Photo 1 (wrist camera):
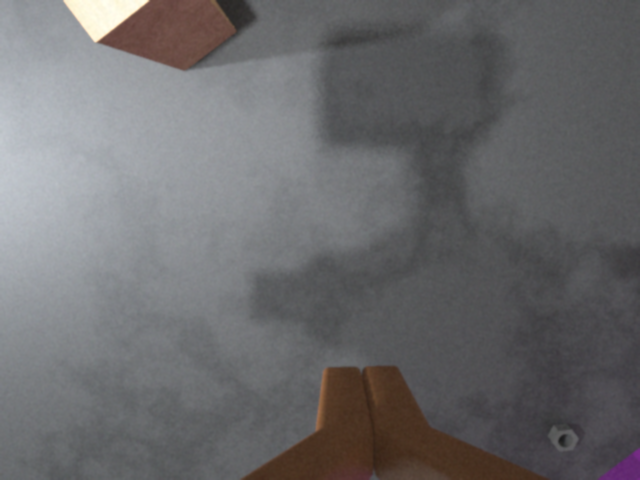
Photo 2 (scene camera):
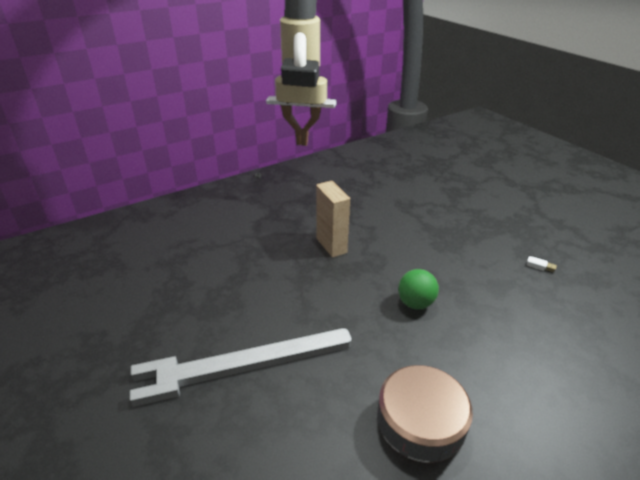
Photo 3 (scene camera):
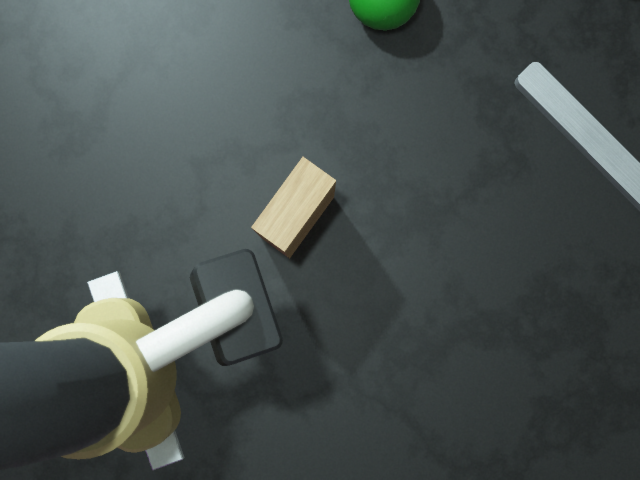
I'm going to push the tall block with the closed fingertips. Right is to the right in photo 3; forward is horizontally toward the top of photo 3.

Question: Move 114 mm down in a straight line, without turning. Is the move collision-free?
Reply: No.
